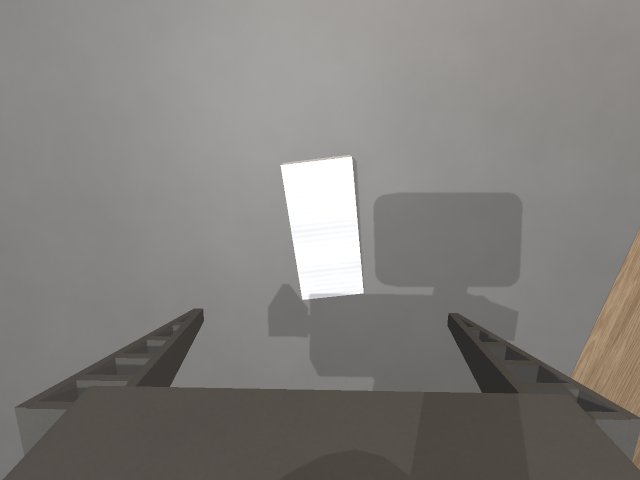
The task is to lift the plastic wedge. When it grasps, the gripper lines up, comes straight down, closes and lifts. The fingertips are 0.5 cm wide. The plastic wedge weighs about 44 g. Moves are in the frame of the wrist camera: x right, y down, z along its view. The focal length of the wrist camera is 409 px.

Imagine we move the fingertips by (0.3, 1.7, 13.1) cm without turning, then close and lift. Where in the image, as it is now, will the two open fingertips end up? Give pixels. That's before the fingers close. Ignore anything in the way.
(261, 304) and (392, 307)

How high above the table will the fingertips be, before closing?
0.8 cm

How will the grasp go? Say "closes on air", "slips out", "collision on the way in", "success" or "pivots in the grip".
closes on air
